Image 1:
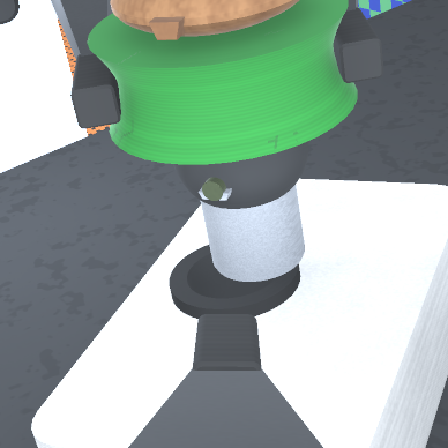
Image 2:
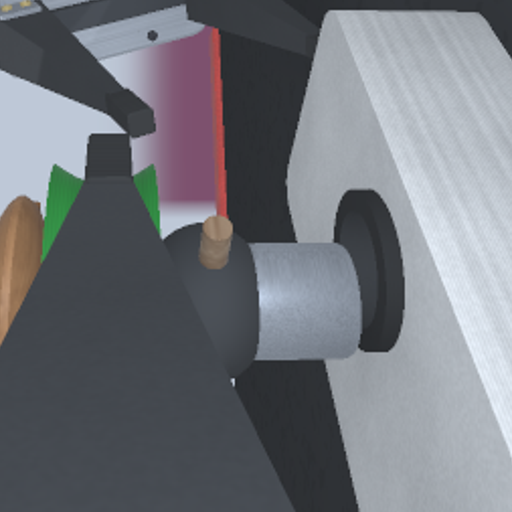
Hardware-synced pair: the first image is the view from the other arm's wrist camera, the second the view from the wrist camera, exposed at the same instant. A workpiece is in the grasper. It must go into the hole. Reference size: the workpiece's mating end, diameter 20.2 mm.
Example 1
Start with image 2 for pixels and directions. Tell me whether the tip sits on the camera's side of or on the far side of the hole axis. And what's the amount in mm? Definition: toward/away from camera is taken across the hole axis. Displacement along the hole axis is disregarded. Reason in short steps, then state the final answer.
Image 2: tip at (343,298), hole at (356,267)
Image 1: tip at (259,257), hole at (233,271)
Let g be the gap along the axis, d the offset away from image 2's camera, and s the offset downward in image 2
s ≈ 5.4 mm
In image 2 it looks 2.9 mm out along the axis: 0.95 g + 0.32 d - 0.01 s = 2.9
In image 1 it looks 2.0 mm out along the axis: 0.85 g - 0.45 d + 0.27 s = 2.0
Solving: g = 2.1 mm, d = 2.9 mm
Answer: Far side, 2.9 mm
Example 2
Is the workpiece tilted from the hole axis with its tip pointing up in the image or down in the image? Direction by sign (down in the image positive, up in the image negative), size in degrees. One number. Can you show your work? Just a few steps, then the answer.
Tip at (343,298)
50 mm back along its center line: (72,303)
If it were straight, that would be at (72,303)
The difference has a component of 0.0 px down in the image
At about 5.91 px/mm, that's 0.0 / 5.91 = 0.0 mm
Its tail end leans asin(0.0 / 50) = 0° that way
Answer: 0
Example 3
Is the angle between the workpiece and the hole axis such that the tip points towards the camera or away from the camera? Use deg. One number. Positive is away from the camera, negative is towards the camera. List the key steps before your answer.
If it were straight, the workpiece would be seen about 73° from end-on
It's seen about 73° from end-on
Its tail end leans 73 - 73 = 0°
Answer: 0
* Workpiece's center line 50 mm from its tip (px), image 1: (220,36)
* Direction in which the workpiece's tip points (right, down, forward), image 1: [0.13, 0.84, 0.52]
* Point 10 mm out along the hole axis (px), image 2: (303,268)
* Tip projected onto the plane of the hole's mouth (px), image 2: (354,298)
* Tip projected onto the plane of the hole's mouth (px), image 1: (260,265)
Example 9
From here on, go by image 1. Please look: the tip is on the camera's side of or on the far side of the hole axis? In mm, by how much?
Far side, 0.4 mm
